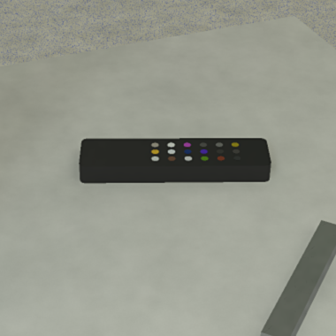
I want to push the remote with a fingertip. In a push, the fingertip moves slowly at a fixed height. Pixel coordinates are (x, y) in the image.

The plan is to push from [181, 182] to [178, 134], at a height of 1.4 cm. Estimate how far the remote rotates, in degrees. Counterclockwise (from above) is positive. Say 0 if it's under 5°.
28
